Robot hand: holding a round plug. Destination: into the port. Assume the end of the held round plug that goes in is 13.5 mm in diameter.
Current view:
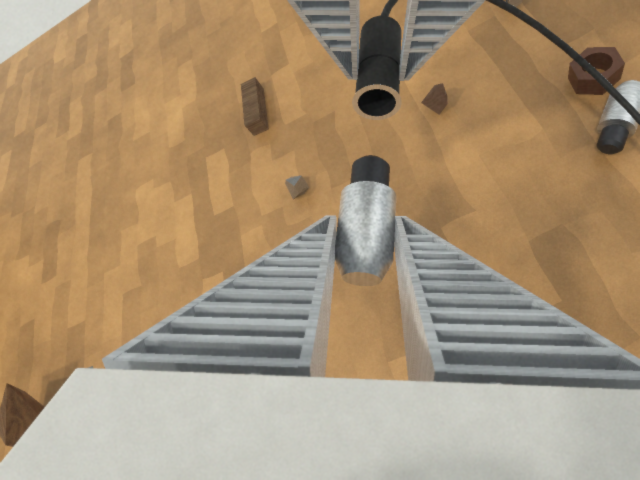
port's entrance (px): (376, 103)
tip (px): (371, 163)
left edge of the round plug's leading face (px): (358, 162)
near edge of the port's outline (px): (377, 88)
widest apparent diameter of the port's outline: 38 px
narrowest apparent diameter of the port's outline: 27 px
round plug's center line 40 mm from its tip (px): (362, 266)
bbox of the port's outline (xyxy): [357, 89, 395, 116]
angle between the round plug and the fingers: 37°
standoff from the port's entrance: 26 mm
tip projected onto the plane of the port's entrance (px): (374, 107)
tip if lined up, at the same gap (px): (373, 159)
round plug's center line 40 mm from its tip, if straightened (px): (364, 266)
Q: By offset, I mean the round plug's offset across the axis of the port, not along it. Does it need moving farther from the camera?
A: No.
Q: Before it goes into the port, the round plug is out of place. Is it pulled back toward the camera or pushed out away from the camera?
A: Pushed out
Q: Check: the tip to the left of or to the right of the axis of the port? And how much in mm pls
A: left, 1 mm
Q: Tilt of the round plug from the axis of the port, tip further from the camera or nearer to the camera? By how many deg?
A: 0°
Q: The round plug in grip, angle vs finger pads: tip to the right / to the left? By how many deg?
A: right, 4°
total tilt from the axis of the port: 1°
